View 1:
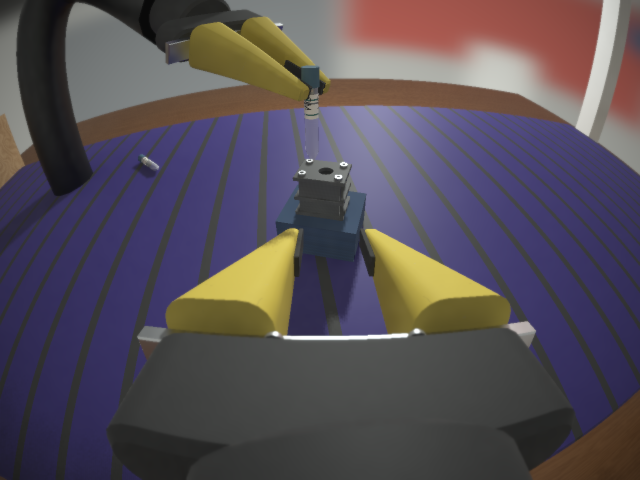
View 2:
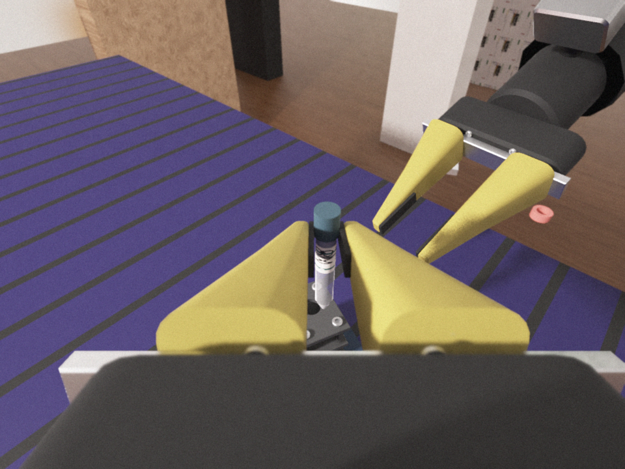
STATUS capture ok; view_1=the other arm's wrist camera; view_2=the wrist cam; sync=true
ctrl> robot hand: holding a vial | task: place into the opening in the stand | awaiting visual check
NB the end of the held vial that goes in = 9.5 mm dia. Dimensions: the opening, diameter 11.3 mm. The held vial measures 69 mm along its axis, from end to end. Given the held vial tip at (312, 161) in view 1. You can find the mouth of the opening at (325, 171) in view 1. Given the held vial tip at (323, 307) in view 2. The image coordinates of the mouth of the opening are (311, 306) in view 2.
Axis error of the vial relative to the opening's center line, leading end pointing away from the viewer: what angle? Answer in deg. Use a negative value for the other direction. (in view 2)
0
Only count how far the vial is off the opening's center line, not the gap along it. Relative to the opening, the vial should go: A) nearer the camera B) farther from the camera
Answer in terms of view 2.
B
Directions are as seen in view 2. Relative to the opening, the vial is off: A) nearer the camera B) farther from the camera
A
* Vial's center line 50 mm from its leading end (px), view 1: (310, 95)
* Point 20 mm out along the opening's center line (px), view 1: (325, 146)
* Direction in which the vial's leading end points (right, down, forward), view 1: [0.01, 0.74, 0.67]
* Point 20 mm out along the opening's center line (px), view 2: (311, 285)
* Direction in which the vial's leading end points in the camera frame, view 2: [0.00, 0.73, 0.69]
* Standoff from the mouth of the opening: 9.1 mm
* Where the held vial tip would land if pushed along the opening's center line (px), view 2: (323, 316)
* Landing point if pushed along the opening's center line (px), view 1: (313, 171)
